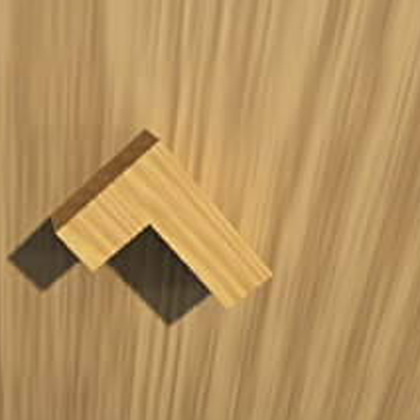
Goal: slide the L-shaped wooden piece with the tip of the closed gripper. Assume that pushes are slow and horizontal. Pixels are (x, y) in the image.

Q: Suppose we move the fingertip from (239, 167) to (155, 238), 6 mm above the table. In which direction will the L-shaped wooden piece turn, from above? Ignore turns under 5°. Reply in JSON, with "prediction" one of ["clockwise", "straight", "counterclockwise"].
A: {"prediction": "clockwise"}
